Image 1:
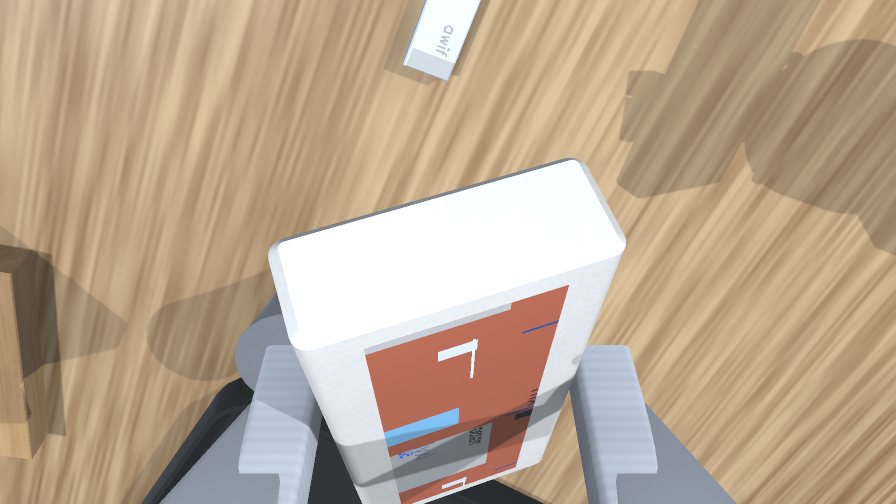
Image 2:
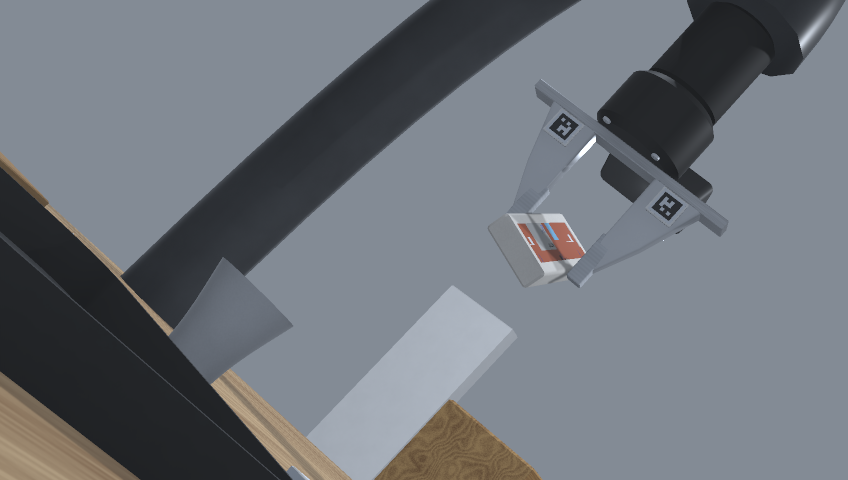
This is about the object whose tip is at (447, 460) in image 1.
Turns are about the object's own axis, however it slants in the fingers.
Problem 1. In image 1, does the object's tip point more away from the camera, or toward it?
Away
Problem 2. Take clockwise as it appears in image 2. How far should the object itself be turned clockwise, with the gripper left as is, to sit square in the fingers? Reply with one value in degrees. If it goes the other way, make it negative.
-19
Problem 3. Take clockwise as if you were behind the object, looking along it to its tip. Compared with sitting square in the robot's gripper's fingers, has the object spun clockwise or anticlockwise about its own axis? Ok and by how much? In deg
Anticlockwise, 19°
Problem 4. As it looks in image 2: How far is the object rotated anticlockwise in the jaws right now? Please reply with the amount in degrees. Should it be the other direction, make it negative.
-19
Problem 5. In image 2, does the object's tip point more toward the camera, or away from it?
Toward
